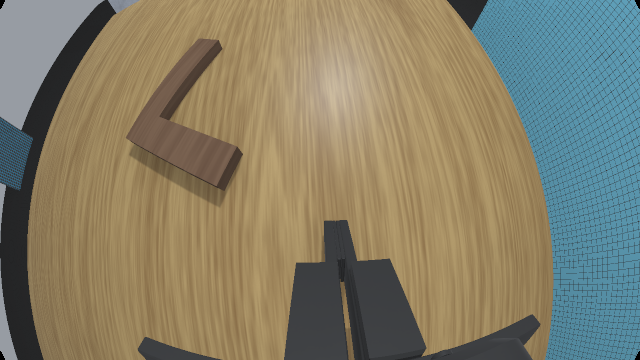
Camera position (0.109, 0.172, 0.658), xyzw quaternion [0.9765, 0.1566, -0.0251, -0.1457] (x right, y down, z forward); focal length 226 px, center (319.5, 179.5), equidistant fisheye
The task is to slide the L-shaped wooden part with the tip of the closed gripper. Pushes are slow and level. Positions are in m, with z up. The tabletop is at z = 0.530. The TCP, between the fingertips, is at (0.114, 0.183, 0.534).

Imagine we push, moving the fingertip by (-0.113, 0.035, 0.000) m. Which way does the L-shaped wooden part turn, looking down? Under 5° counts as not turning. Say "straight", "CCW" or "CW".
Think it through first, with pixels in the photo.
The push goes from (335, 231) to (197, 127).
In the photo, it goes mostly left.
The center of mass is at (177, 109).
The push's line passes through the center of mass.
Pushing left, through the center of mass, slides it with almost no turn.
Answer: straight
